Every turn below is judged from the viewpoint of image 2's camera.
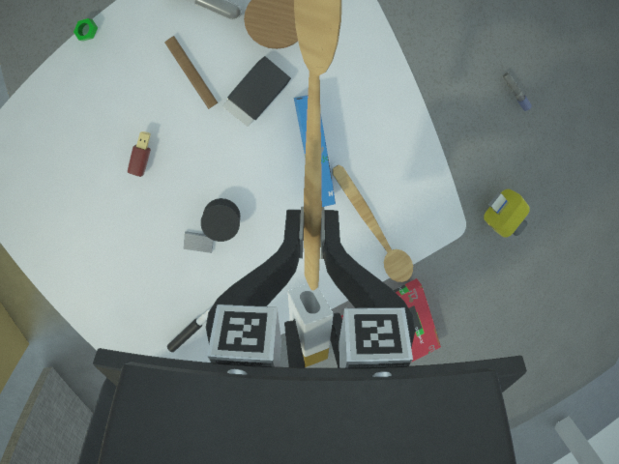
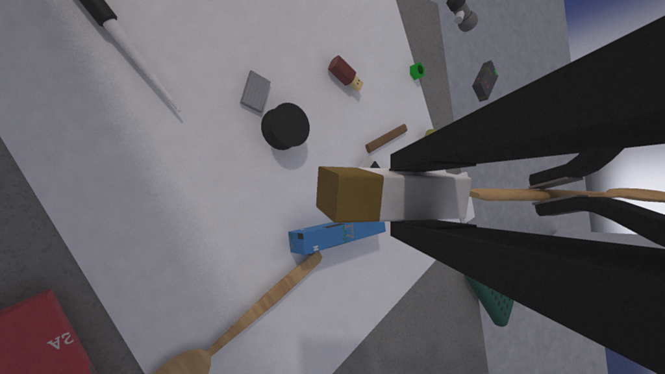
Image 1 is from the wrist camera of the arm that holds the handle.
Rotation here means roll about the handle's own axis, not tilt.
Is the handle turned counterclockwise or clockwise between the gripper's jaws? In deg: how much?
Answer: Clockwise, 24°
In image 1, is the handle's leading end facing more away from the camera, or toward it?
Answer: Away
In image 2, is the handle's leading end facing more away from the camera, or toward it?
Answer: Toward
